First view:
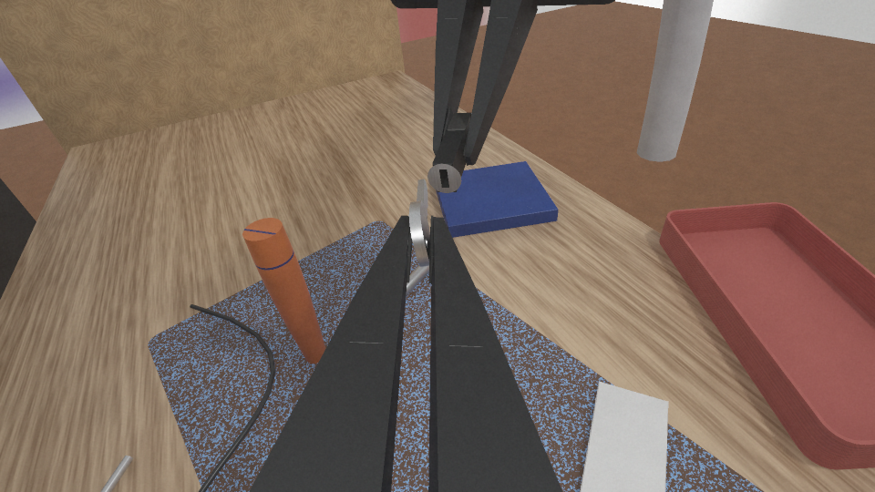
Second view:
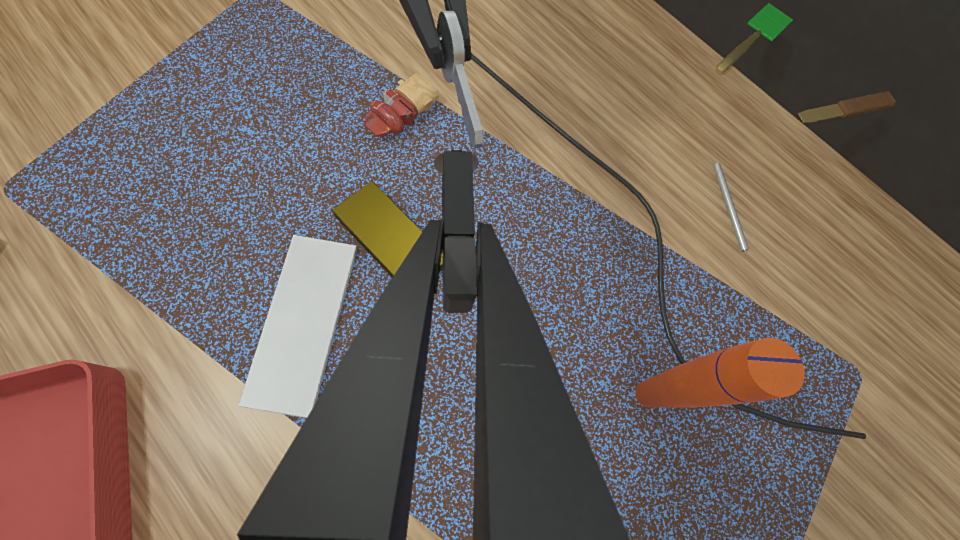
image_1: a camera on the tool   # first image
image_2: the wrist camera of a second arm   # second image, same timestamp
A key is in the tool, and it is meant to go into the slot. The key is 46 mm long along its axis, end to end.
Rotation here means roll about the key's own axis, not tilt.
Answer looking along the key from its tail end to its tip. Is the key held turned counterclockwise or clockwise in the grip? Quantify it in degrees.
14 deg counterclockwise
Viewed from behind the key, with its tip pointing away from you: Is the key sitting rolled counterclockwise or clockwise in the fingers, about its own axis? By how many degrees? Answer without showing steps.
14 deg counterclockwise
